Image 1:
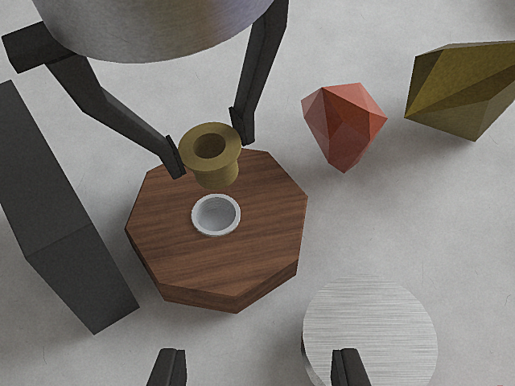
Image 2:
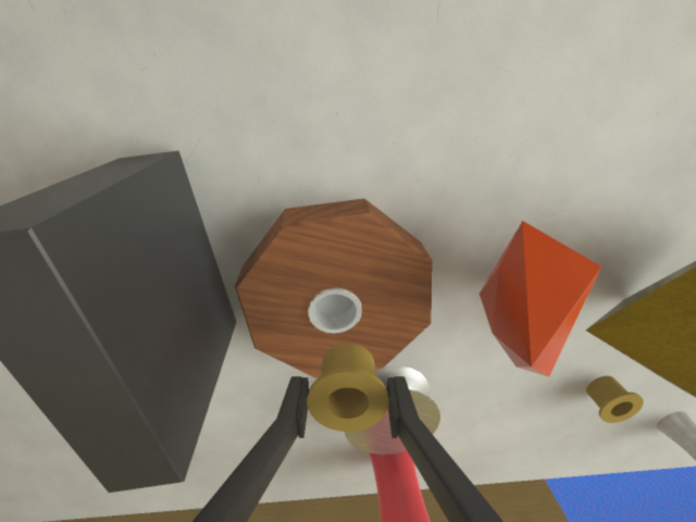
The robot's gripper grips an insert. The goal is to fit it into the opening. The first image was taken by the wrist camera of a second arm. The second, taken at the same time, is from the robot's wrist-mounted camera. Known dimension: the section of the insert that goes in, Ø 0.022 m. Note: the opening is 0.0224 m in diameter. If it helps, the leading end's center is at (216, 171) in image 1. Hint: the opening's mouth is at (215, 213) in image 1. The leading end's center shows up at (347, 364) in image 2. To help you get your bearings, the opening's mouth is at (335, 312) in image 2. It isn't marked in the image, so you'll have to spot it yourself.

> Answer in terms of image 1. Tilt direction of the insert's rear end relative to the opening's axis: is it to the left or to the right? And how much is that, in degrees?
6° left
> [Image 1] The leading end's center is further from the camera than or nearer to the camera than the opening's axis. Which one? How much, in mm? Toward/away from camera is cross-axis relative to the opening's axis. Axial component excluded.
1.6 mm further
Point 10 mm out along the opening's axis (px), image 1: (214, 204)
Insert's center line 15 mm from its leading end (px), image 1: (211, 152)
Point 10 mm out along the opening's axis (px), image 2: (336, 324)
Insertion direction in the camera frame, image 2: [-0.08, -0.47, 0.88]
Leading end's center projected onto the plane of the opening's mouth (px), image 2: (342, 311)
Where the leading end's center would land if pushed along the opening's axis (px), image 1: (221, 210)
